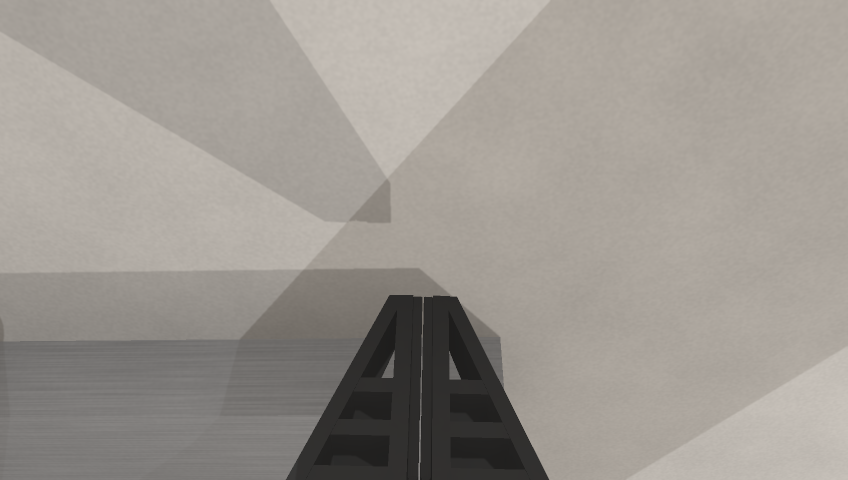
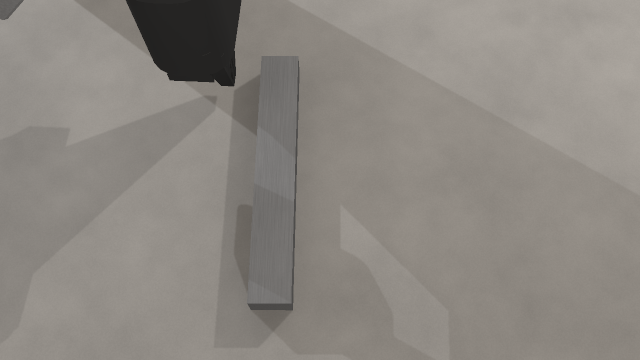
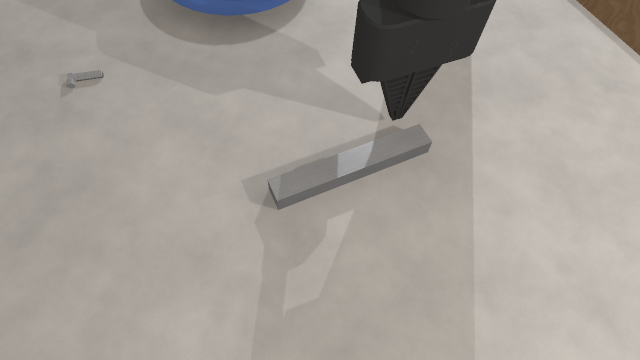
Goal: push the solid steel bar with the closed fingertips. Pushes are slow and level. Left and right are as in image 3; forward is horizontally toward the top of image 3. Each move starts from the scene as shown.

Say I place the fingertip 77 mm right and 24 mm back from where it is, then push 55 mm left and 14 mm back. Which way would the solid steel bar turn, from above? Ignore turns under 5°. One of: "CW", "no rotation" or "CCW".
no rotation

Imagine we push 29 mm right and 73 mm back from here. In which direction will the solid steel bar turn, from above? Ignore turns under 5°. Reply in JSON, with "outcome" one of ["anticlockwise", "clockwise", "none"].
{"outcome": "clockwise"}

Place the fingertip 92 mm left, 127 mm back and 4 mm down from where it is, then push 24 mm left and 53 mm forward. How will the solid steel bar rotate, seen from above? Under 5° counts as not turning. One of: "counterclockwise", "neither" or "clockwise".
clockwise

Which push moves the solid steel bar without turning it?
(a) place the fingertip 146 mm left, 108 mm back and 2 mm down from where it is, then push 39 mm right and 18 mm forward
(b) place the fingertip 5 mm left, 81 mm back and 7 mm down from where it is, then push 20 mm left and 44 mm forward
(a)

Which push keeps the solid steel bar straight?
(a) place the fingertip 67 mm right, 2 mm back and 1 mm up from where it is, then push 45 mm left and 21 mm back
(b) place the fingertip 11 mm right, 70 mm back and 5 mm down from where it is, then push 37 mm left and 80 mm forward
(a)

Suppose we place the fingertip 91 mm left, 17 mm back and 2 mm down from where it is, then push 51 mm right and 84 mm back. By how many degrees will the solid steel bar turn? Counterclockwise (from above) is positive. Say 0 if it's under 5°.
42
